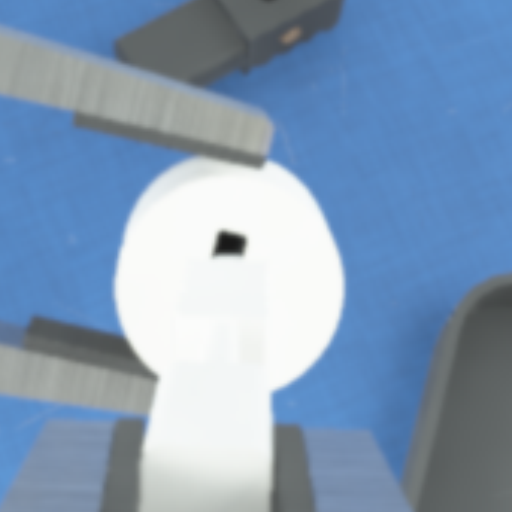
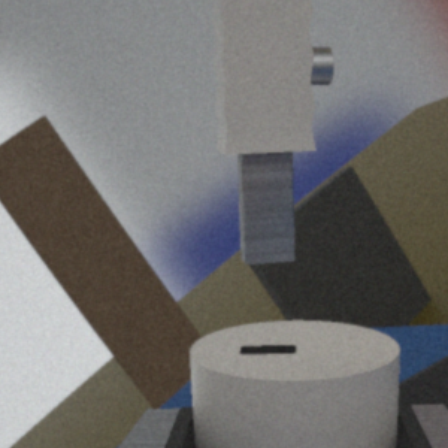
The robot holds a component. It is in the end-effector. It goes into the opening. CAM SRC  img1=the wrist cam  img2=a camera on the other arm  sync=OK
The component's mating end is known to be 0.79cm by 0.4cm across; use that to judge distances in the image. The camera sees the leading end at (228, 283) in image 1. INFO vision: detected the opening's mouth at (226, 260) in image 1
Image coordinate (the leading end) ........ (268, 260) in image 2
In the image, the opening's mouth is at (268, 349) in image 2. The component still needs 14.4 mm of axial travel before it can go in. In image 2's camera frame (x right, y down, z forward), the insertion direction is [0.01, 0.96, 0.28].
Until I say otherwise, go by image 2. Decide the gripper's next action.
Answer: Swing the component's rear end 3° to the far side, pivoting on its leading end. Turn it 12° clockwise, as seen from its rear end. Then slide it straight in.

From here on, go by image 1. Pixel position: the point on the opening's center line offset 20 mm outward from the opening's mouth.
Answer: (229, 291)

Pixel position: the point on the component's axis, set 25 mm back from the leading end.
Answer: (224, 324)

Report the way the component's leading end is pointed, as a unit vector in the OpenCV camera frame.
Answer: [0.05, -0.25, 0.97]

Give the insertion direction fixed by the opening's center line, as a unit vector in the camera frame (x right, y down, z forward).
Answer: [0.01, -0.27, 0.96]

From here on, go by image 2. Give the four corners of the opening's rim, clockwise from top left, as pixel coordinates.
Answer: (241, 345), (296, 344), (296, 353), (239, 354)

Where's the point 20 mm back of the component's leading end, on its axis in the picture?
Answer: (263, 131)

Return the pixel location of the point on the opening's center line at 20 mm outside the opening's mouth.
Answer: (265, 224)

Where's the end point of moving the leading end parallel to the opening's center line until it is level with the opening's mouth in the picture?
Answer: (269, 349)

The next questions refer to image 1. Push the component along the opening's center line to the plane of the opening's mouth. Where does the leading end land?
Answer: (226, 261)

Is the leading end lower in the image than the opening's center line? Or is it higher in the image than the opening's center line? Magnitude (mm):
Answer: 0.2 mm lower
